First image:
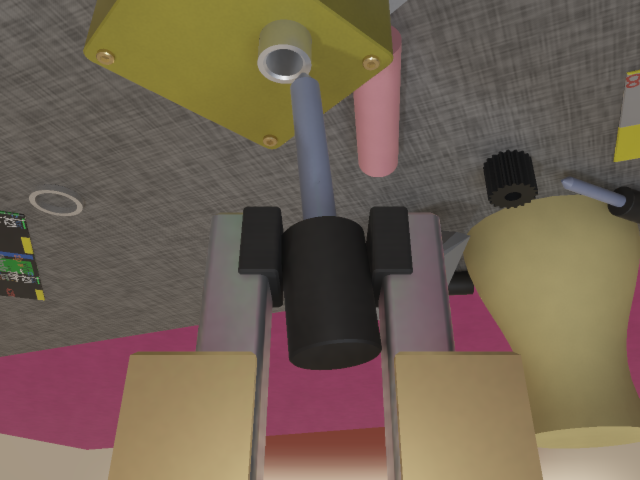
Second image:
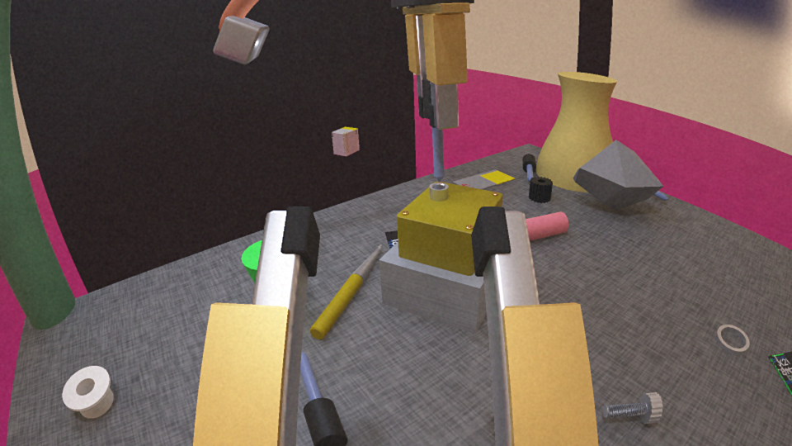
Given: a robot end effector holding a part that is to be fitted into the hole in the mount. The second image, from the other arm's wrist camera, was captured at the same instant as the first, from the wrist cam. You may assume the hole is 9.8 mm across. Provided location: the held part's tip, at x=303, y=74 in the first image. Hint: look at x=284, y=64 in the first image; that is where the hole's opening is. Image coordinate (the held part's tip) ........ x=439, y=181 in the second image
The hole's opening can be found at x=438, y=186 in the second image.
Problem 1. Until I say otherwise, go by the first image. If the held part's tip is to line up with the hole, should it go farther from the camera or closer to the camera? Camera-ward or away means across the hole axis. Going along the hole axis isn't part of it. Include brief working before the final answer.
The first image: tip at x=303, y=74, hole at x=284, y=64
The second image: tip at x=439, y=181, hole at x=438, y=186
Let g be the gap along the axis, d the offset away from the first image's camera, and s the offset to the right in the first image
s ≈ 5.1 mm
In the first image it looks 2.1 mm out along the axis: 0.71 g + 0.7 d - 0.02 s = 2.1
In the second image it looks 0.4 mm across the axis (right is positive): 0.97 d - 0.23 s = 0.4
Solving: g = 1.5 mm, d = 1.6 mm
Final answer: Closer
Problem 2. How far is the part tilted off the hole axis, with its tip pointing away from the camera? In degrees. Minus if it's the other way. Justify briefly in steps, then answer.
Tip at x=303, y=74
50 mm back along its center line: x=322, y=239
If it were straight, that would be at x=299, y=241
The difference has a component of 1.2 px closer to the camera
At about 2.09 px/mm, that's 1.2 / 2.09 = 0.6 mm
Its back end leans asin(0.6 / 50) = 1° that way, so its tip points farther from the camera
Final answer: +1
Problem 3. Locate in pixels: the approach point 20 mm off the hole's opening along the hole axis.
x=281, y=124
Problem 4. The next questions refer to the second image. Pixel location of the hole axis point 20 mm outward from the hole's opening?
x=438, y=161
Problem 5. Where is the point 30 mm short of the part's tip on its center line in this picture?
x=437, y=142
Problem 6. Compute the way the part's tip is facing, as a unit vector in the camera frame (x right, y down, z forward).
[0.07, 0.92, 0.39]
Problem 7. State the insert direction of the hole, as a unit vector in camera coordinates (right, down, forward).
[0.04, 0.87, 0.48]
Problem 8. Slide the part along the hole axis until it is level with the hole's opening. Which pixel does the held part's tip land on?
x=439, y=183
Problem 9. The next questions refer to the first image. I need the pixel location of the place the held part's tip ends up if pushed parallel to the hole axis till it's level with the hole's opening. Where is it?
x=303, y=70
